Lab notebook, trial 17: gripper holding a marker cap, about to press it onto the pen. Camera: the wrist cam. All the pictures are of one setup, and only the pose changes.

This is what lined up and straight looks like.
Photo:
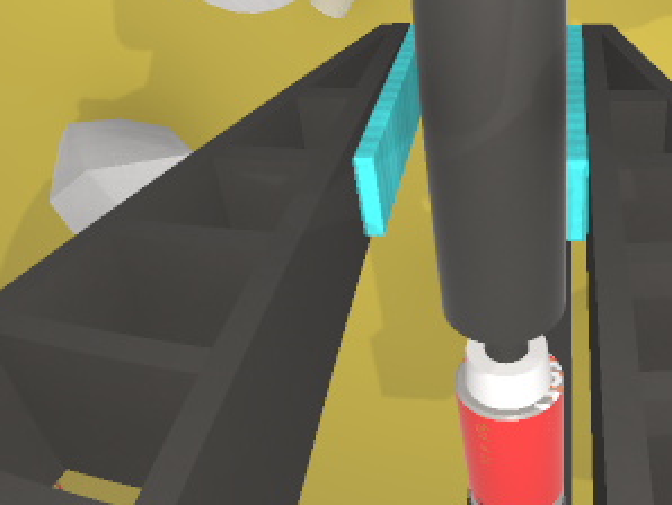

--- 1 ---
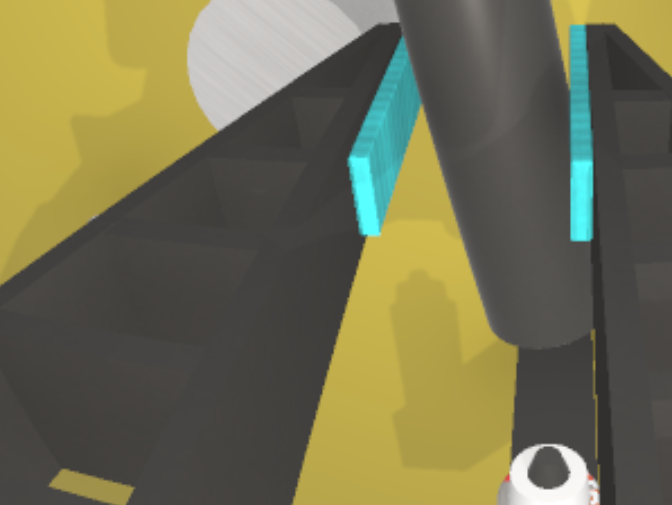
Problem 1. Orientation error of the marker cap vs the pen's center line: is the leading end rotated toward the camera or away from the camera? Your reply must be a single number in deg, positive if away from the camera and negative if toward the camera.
-1
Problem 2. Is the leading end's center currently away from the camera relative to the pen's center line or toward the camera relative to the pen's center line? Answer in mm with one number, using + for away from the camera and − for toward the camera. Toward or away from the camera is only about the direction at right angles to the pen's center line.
6.8
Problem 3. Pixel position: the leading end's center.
(549, 306)
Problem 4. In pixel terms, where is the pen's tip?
(548, 455)

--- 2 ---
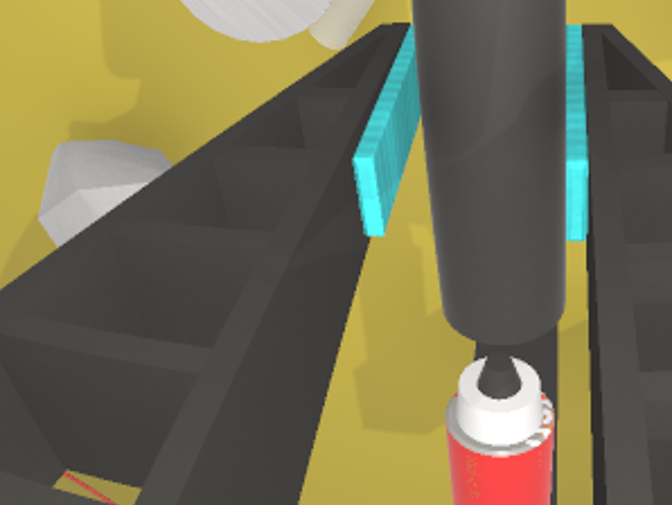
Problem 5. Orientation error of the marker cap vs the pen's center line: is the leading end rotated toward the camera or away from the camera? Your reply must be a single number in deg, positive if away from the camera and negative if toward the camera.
3
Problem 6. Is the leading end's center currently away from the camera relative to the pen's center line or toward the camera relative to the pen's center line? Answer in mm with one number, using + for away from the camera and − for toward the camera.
2.9
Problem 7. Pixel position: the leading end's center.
(503, 302)
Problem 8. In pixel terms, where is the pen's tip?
(499, 362)

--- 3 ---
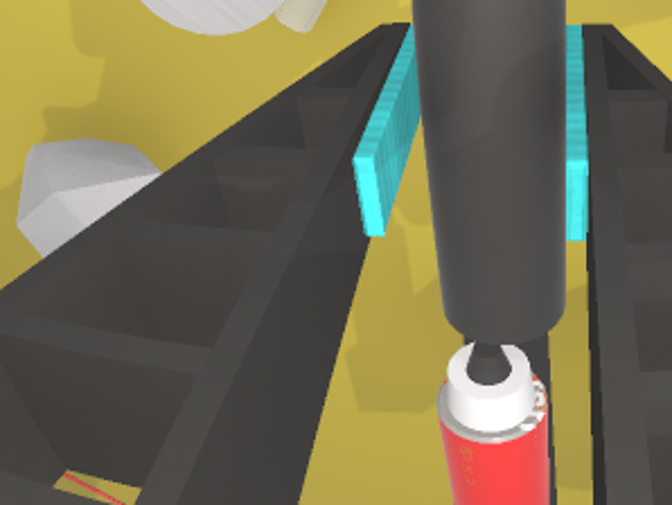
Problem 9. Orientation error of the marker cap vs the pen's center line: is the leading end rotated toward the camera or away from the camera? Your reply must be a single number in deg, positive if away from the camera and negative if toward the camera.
0
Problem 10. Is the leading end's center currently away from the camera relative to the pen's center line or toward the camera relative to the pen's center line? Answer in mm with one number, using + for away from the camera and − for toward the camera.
3.5
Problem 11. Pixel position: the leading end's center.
(504, 302)
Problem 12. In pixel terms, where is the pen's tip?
(486, 348)

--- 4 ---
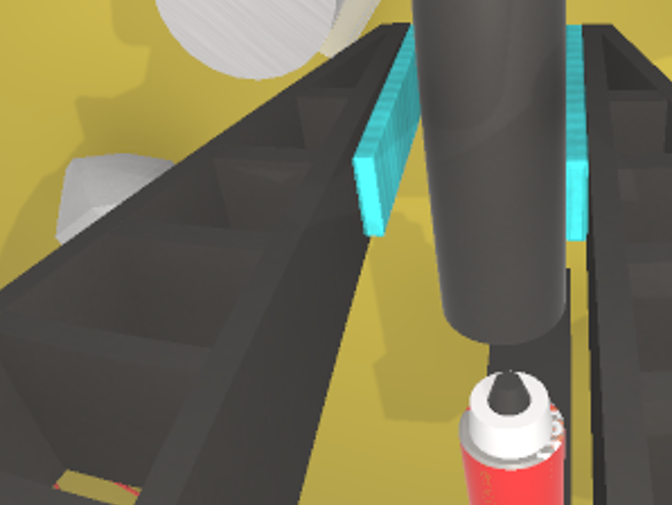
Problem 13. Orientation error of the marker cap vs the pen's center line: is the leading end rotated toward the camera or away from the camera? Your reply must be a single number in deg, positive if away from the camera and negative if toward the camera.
0
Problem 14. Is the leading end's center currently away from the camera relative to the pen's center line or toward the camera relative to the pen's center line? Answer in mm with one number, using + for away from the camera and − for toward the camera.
2.9
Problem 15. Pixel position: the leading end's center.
(503, 302)
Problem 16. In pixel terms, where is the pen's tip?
(507, 380)

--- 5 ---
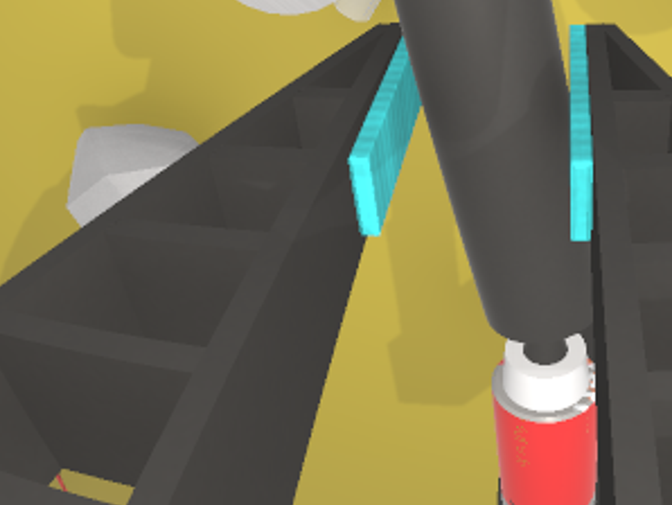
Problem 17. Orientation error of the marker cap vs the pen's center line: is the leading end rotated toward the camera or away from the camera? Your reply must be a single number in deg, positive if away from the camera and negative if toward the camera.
0
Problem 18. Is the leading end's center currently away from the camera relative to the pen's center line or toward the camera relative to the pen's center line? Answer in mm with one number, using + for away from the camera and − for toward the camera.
-0.1
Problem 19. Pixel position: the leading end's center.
(545, 301)
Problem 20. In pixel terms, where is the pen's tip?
(545, 327)

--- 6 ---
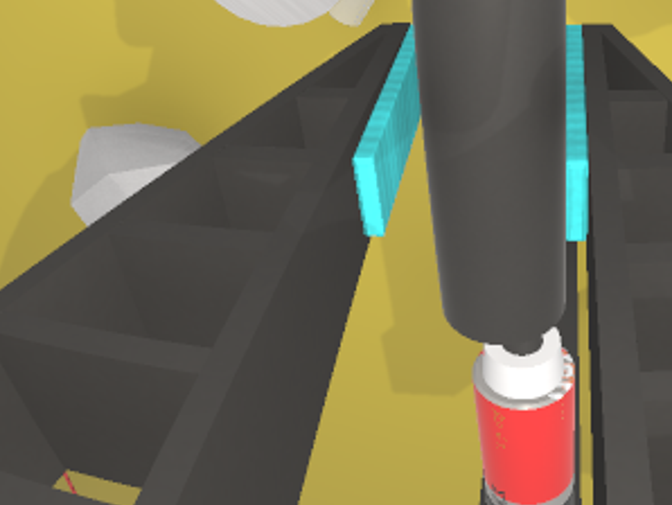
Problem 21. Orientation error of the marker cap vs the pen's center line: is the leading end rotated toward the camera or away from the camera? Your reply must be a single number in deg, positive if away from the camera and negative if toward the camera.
0
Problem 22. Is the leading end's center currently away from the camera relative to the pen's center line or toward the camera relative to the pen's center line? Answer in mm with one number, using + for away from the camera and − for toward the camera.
-6.1
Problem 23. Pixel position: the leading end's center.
(503, 302)
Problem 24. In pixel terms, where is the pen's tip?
(521, 320)

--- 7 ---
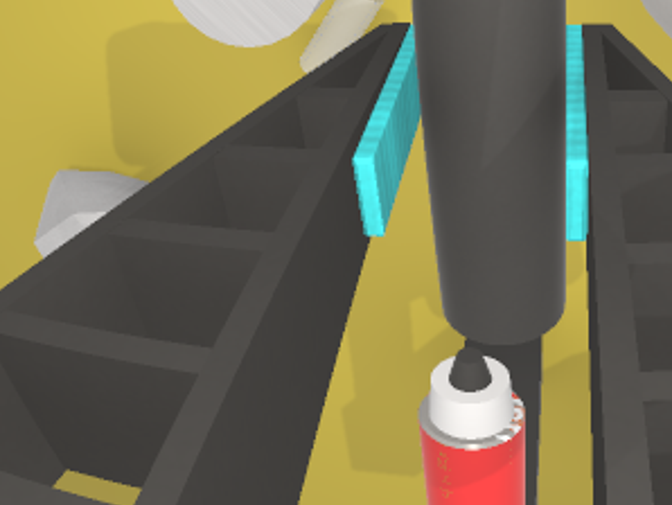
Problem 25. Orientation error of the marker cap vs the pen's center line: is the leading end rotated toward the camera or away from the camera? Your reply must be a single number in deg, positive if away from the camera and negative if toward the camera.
9
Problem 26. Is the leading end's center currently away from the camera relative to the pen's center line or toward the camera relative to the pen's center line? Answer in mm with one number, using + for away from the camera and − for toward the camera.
-1.7
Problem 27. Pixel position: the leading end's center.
(503, 302)
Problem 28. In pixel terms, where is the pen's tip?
(469, 355)
